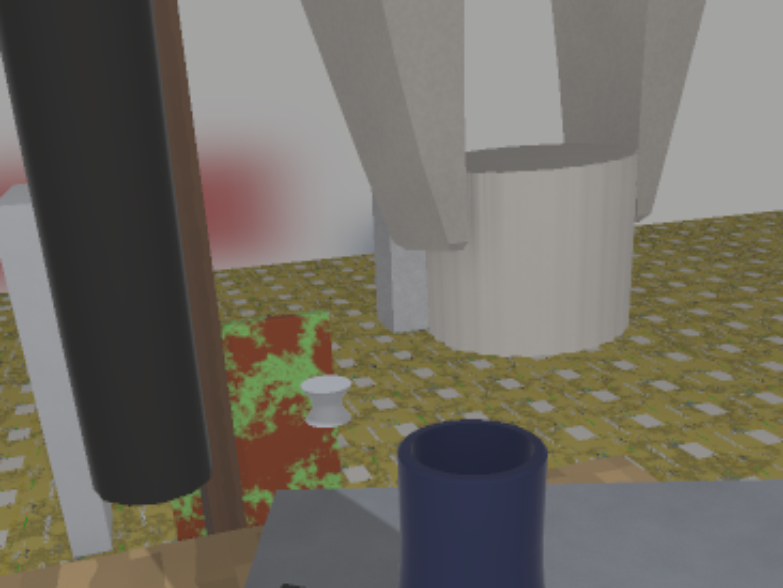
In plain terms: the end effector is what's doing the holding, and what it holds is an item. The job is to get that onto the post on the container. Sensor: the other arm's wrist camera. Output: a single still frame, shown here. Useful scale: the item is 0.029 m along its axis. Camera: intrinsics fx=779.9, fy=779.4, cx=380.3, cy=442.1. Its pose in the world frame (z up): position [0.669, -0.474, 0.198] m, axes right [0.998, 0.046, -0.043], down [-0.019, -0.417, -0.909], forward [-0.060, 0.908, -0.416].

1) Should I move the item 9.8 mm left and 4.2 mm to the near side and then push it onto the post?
Yes. It's already straight, so go ahead.

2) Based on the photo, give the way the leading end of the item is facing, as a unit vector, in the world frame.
[0.04, 0.03, -1.00]

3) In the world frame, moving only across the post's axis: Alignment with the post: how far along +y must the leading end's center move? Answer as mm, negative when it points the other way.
-3.2

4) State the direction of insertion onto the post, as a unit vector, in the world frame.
[0.00, 0.00, -1.00]

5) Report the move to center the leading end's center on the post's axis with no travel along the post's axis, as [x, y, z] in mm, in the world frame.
[-10.1, -3.2, 0.0]

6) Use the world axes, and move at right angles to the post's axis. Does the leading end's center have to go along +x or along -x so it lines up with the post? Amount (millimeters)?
10.1 mm -x

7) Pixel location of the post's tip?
(471, 447)

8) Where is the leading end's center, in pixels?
(526, 323)

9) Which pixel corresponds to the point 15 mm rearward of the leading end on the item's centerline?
(526, 241)

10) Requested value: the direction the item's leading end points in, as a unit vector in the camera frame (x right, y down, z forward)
[0.08, 0.90, 0.44]

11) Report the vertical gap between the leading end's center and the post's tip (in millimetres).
23.5
